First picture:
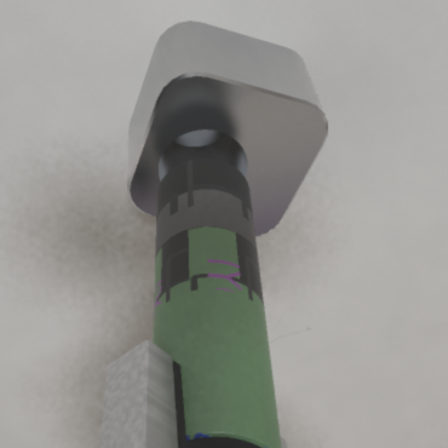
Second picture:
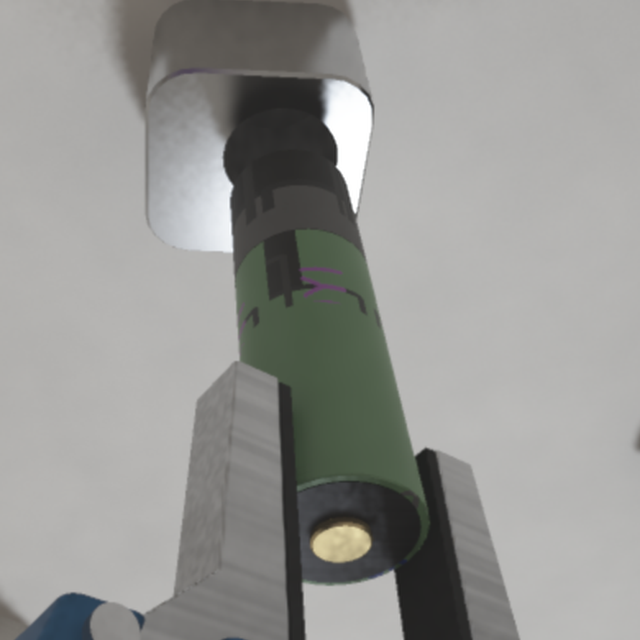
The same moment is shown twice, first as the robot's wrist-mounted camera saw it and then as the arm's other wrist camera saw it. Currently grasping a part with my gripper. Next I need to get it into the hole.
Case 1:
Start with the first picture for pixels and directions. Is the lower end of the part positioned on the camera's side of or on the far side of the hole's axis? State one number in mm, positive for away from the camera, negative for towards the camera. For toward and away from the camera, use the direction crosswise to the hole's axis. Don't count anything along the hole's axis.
-1
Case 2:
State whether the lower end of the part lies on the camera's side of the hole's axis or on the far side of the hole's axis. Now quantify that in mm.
Camera's side, 1 mm
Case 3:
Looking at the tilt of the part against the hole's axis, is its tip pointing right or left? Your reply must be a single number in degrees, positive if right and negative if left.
2
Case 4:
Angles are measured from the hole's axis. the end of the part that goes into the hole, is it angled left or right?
right
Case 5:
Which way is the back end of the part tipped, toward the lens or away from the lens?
Away from the lens
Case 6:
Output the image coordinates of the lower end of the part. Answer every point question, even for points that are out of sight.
(203, 195)
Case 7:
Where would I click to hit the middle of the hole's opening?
(202, 168)
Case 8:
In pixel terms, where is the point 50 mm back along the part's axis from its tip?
(211, 369)
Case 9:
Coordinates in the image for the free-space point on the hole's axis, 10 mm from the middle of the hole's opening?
(205, 193)
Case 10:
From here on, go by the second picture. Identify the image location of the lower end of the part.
(289, 199)
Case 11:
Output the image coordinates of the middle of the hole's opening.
(280, 158)
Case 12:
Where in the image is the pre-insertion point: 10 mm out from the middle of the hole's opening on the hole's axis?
(283, 190)
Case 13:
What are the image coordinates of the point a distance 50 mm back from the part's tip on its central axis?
(321, 409)
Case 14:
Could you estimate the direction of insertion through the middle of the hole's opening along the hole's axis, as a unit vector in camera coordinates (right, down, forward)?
[-0.01, -0.63, 0.77]
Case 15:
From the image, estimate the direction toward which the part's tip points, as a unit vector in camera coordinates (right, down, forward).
[-0.04, -0.60, 0.80]
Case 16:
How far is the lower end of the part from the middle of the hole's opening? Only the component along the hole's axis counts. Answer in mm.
12 mm
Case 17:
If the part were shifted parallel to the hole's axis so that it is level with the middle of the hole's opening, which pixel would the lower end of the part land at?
(285, 161)
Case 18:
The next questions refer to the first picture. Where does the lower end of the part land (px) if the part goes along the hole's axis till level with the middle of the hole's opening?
(199, 166)
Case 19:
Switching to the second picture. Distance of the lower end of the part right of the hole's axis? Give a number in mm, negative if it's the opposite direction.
1
